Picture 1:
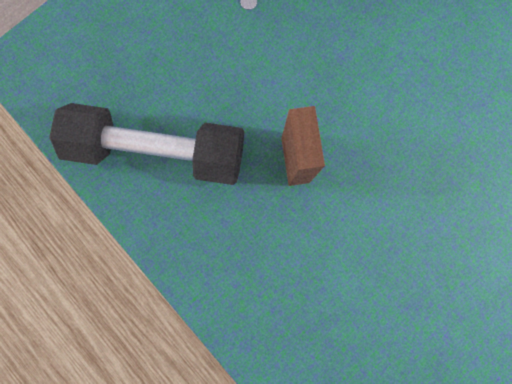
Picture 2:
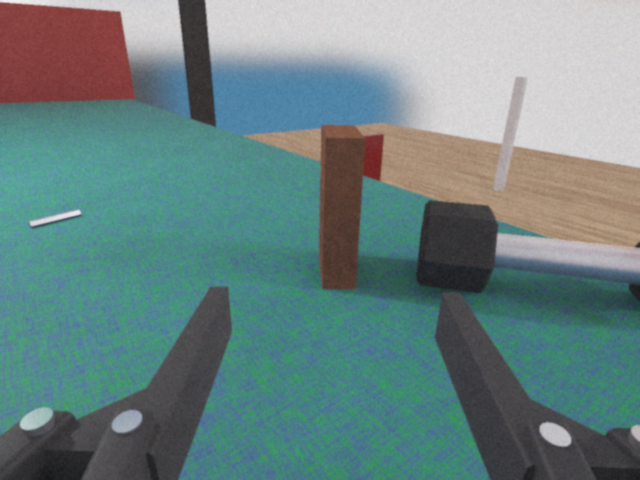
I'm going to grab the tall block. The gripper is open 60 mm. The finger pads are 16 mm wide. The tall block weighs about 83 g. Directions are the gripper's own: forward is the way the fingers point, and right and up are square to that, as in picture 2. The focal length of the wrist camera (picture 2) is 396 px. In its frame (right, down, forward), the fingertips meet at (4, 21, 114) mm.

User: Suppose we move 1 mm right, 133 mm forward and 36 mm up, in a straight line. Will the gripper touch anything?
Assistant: No

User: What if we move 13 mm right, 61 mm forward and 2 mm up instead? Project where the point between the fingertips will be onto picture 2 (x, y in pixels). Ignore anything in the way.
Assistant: (361, 228)

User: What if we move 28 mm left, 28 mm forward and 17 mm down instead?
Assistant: (255, 304)

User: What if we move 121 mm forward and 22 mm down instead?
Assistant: (330, 226)

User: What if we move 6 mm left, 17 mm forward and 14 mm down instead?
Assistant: (313, 317)

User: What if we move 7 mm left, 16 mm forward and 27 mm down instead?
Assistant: (312, 351)

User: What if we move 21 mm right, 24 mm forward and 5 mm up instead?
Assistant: (394, 262)

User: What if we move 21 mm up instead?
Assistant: (336, 246)

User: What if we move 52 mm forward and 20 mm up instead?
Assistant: (334, 192)
